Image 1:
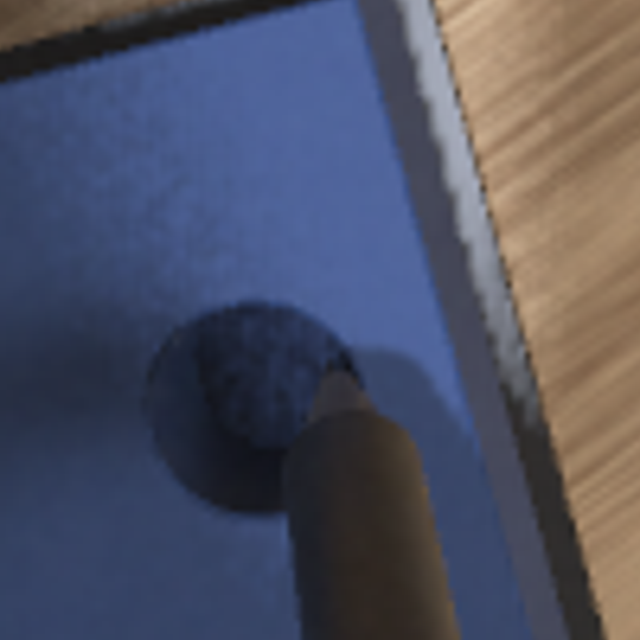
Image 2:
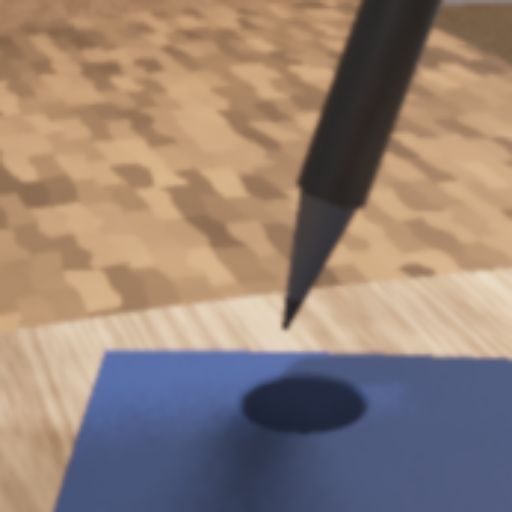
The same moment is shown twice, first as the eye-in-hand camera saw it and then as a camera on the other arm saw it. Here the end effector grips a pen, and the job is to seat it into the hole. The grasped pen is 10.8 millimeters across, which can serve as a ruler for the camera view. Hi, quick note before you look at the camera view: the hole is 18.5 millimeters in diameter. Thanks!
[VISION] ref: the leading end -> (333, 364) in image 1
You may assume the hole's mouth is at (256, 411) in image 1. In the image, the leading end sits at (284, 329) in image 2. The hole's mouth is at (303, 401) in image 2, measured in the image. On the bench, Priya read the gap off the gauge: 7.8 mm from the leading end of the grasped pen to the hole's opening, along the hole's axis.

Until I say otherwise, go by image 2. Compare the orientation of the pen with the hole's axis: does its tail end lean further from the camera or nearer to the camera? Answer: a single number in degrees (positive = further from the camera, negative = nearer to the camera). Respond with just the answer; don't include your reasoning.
4
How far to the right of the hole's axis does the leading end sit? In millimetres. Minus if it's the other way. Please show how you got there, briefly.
Leading end at (284, 329), hole at (303, 401)
Gap along the axis ≈ 7.8 mm
Pushed straight in, it lands at (283, 376)
Its miss has a component of 20.1 px to the left
Scale that way ≈ 6.61 px/mm
Offset = 20.1 / 6.61 = 3.0 mm
Answer: -3.0
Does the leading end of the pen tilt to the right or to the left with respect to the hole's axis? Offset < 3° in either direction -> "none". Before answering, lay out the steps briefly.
Leading end at (284, 329)
30 mm back along its center line: (348, 144)
If it were straight, that would be at (289, 138)
The difference has a component of 59.8 px to the right
At about 7.04 px/mm, that's 59.8 / 7.04 = 8.5 mm
Its tail end leans asin(8.5 / 30) = 16° that way, so its leading end points to the left
Answer: left
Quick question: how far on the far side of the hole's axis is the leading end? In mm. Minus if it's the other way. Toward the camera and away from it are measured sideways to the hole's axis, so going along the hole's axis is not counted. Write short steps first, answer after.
Leading end at (284, 329), hole at (303, 401)
Gap along the axis ≈ 7.8 mm
Pushed straight in, it lands at (283, 376)
Its miss has a component of 25.6 px further from the camera
Scale that way ≈ 3.01 px/mm
Offset = 25.6 / 3.01 = 8.5 mm
Answer: 8.5
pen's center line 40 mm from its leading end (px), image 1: (370, 577)
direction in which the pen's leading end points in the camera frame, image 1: [-0.16, -0.44, 0.88]
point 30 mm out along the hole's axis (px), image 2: (308, 210)
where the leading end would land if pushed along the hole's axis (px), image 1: (340, 351)
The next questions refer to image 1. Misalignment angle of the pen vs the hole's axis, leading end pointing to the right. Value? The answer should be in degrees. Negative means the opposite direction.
-8
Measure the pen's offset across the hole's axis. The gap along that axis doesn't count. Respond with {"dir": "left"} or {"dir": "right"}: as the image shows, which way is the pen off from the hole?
{"dir": "right"}
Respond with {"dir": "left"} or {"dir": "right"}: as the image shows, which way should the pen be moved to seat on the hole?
{"dir": "left"}
